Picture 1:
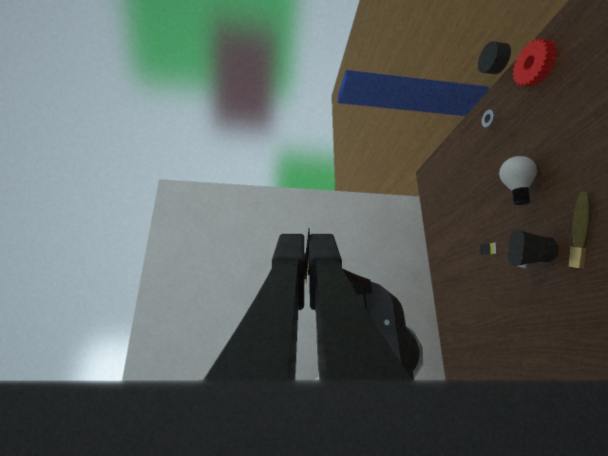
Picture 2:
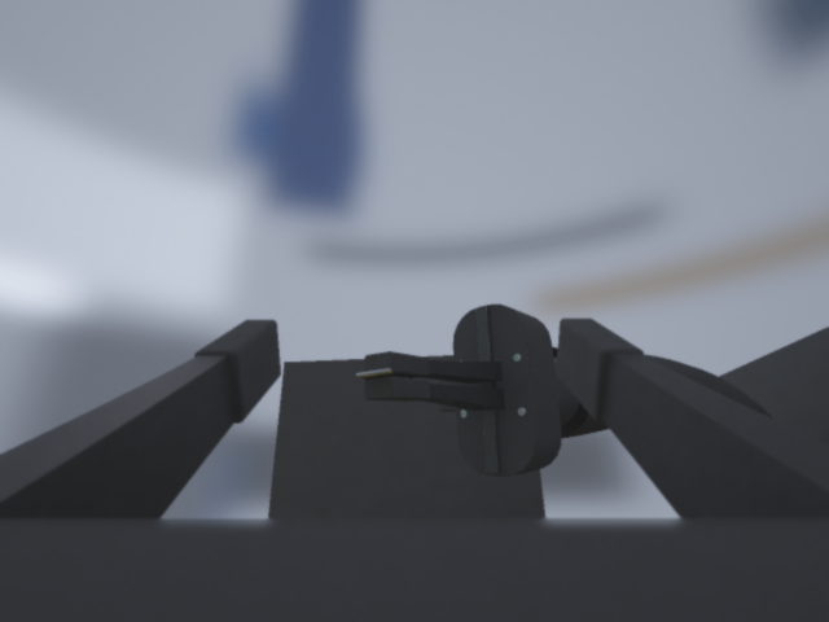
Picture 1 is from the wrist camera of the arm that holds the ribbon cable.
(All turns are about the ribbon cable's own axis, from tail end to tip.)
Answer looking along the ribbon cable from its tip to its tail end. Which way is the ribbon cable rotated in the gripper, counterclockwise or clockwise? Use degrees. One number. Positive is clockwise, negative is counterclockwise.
-7

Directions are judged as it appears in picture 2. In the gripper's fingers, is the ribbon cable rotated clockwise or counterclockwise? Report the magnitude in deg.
7° counterclockwise

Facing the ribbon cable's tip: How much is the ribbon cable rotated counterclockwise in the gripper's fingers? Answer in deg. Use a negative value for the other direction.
+7
